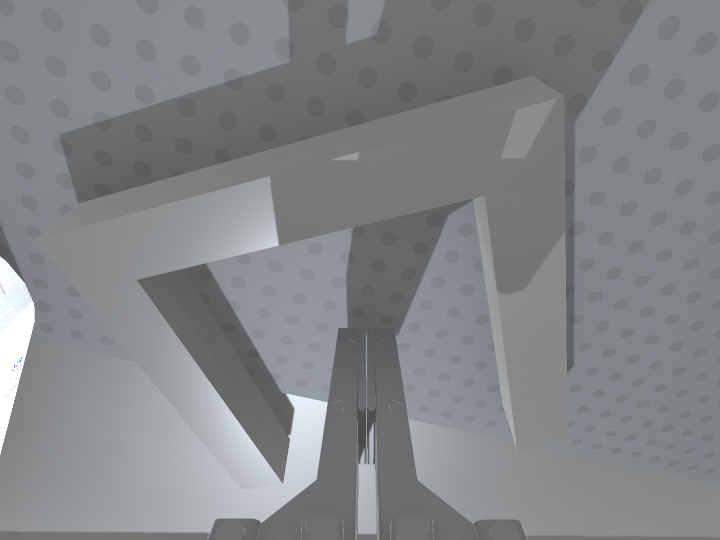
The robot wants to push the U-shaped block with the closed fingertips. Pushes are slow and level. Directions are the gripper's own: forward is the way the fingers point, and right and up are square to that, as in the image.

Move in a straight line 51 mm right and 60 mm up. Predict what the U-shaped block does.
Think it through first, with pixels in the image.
The push goes from (366, 357) to (629, 140).
In the image, it goes mostly right.
The center of mass is at (336, 303).
The push's line passes below the center of mass.
Pushing right, below the center of mass, turns it counterclockwise.
Answer: It slides, and turns counterclockwise by about 10° (seen from above).
